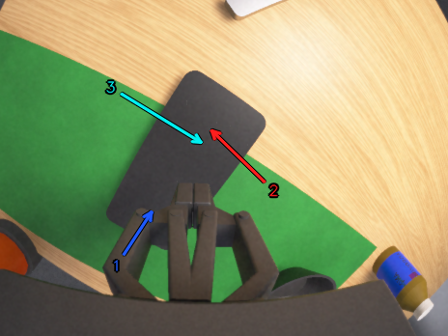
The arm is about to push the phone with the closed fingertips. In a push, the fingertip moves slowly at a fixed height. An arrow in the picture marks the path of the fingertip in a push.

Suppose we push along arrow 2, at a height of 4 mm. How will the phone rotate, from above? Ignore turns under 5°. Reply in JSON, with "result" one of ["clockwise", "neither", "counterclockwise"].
{"result": "counterclockwise"}
